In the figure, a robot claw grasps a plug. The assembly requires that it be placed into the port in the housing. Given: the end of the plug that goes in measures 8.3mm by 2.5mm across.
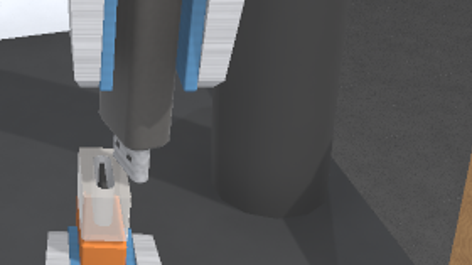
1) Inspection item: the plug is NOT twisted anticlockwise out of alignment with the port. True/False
False
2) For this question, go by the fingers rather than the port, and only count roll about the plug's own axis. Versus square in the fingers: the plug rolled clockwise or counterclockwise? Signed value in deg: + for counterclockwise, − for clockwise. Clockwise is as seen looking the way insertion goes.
20
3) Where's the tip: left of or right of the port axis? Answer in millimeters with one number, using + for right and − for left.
3.8
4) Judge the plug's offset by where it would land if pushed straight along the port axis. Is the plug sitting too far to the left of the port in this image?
No
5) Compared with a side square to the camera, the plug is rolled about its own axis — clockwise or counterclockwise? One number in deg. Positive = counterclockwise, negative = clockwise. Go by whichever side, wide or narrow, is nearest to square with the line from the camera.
29
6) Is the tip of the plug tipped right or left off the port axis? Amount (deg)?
Right, 1 deg
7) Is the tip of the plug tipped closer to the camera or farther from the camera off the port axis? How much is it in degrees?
0 deg
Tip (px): [129, 167]
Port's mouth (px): [103, 171]
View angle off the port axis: 54 deg
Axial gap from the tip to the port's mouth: 1.0 mm
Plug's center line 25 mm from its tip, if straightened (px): [142, 15]
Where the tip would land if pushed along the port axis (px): [129, 172]
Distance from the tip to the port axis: 3.8 mm
